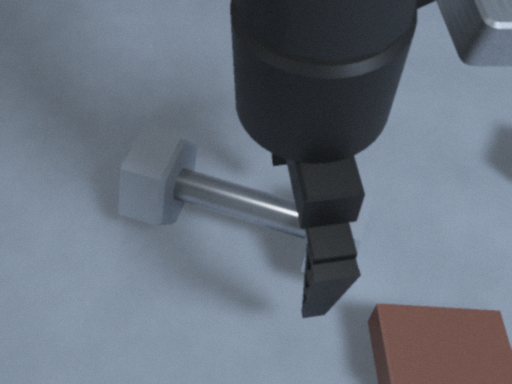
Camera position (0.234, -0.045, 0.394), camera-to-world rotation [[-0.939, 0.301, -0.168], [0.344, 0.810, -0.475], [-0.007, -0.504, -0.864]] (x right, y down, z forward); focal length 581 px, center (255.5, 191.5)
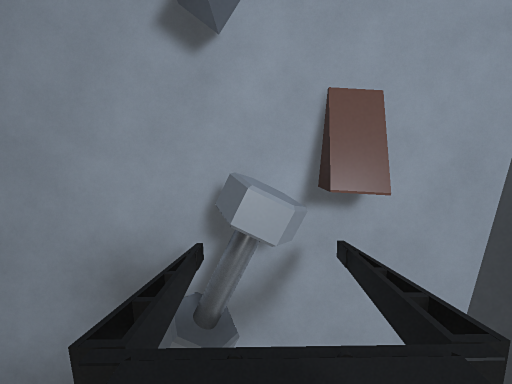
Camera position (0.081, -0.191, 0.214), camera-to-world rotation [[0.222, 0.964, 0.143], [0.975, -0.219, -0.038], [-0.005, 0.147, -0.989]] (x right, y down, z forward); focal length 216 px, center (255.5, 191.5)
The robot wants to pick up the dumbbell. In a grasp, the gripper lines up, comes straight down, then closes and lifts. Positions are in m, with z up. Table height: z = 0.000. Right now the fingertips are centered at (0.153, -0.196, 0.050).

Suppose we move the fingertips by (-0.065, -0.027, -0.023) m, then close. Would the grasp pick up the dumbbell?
No.
